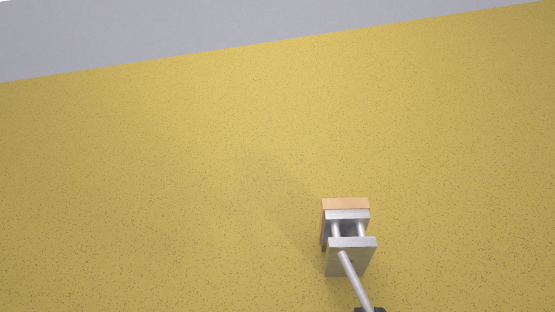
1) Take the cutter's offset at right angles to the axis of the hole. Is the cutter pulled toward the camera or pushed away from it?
pulled
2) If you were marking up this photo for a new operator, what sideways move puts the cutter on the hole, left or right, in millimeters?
Right, 4.0 mm
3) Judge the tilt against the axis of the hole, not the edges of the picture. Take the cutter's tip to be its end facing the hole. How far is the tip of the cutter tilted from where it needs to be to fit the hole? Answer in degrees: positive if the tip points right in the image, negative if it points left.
-16.8°
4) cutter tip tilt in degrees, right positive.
-16.8
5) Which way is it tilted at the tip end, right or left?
left
